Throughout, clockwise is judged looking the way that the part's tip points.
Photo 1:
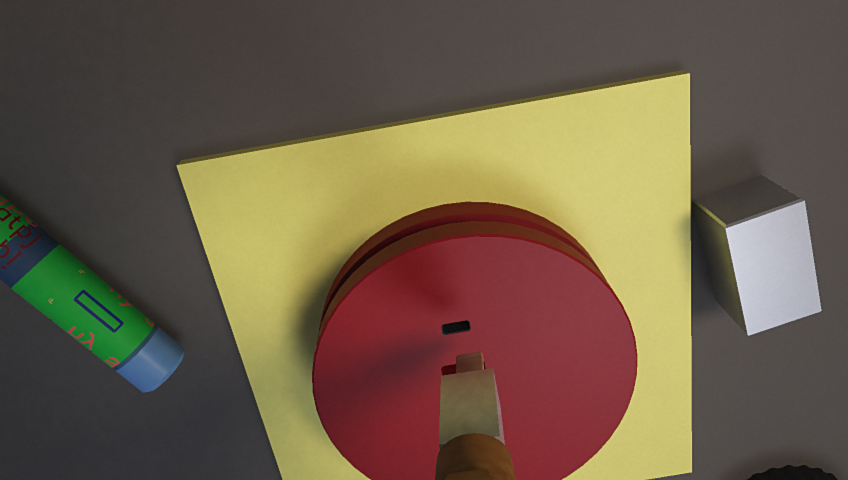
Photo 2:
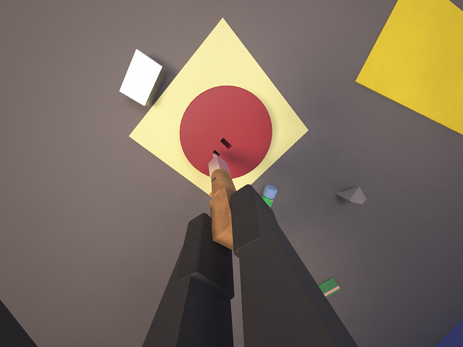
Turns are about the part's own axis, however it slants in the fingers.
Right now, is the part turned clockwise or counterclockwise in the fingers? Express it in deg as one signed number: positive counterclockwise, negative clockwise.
9

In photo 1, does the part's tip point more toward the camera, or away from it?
Away

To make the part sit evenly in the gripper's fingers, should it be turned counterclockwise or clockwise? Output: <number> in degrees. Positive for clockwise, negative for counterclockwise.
9
